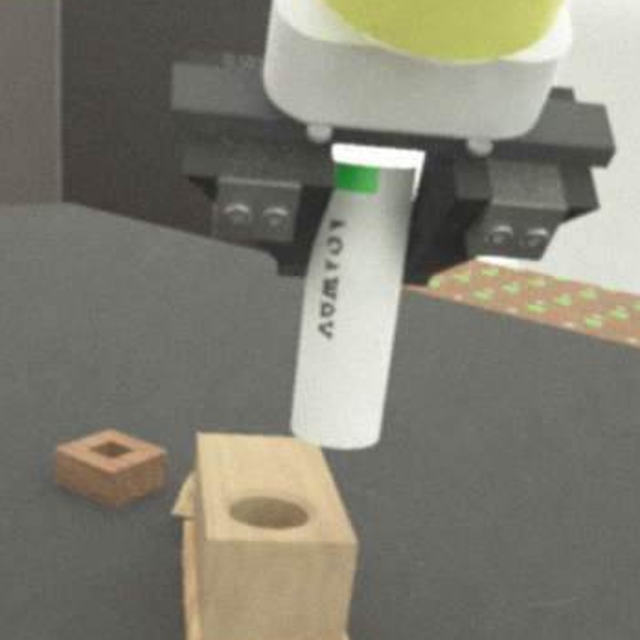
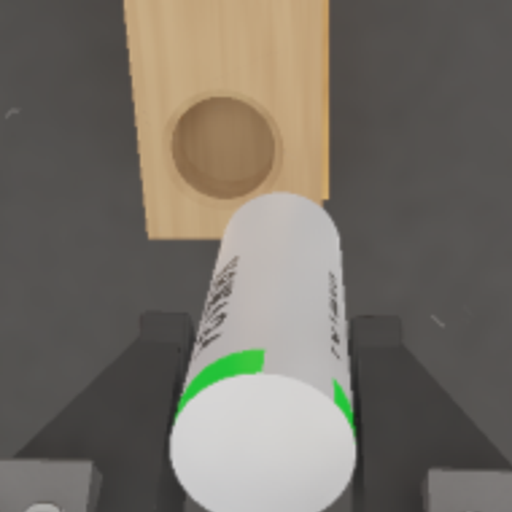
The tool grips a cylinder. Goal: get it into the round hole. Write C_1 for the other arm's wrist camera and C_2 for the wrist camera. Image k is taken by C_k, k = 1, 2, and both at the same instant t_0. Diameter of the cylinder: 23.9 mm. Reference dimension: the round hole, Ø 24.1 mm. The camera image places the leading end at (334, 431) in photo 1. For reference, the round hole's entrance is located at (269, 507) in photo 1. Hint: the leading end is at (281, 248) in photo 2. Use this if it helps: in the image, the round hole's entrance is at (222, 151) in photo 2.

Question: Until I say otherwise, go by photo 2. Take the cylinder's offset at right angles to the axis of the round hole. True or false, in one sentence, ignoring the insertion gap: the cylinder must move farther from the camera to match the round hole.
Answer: False, it must not move farther from the camera.

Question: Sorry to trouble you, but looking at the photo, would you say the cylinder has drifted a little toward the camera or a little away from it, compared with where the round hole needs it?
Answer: away
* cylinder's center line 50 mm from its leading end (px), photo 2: (270, 373)
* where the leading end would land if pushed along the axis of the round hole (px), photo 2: (285, 201)
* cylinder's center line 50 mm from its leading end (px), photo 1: (358, 245)
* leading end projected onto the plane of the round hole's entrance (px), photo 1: (322, 528)
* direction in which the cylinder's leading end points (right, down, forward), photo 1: [-0.09, 0.90, 0.42]
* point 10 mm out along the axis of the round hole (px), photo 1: (272, 476)
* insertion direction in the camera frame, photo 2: [0.03, -0.45, 0.89]
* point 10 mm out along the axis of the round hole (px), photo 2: (218, 164)

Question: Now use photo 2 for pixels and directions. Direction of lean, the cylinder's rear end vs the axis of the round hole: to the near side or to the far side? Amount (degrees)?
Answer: 0.0°
